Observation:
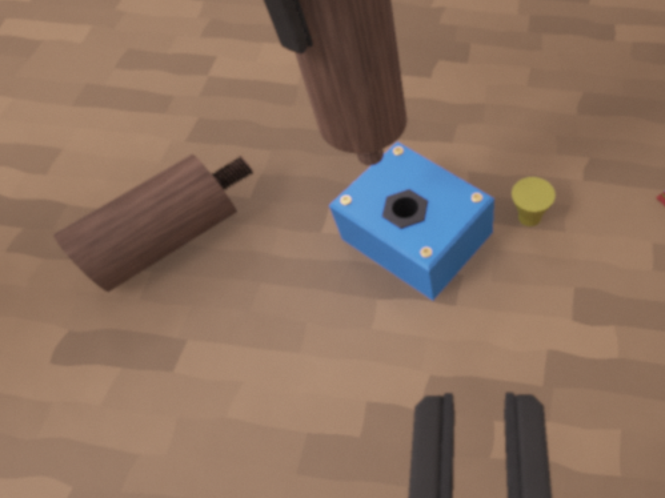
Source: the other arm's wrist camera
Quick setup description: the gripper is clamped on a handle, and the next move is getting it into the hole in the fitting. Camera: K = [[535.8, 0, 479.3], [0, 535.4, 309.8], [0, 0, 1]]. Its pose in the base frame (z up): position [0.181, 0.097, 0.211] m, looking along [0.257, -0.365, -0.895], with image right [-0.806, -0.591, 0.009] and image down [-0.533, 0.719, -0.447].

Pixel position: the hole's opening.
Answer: (405, 207)
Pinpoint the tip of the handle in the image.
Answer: (370, 156)
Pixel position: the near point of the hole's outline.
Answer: (407, 218)
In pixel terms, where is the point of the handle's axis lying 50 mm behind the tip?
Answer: (343, 32)
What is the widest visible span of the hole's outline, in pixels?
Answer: 27 px
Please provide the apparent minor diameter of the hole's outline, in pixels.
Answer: 21 px
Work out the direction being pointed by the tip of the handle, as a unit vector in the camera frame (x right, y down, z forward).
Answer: [-0.02, 0.48, 0.88]
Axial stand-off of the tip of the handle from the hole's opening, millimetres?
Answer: 28.3 mm
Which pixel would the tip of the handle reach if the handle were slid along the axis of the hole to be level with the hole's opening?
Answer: (382, 203)
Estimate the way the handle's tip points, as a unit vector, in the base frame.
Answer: [-0.01, 0.03, -1.00]
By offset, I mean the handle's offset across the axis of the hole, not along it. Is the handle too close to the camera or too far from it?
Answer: Too far
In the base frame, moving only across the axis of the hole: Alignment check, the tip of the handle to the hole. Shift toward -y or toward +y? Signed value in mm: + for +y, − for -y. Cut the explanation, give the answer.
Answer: -4.1
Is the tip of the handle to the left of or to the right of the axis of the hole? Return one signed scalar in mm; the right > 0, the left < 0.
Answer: -8.9
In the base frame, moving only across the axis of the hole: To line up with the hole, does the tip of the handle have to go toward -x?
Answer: yes
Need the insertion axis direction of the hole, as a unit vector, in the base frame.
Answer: [0.00, 0.00, -1.00]
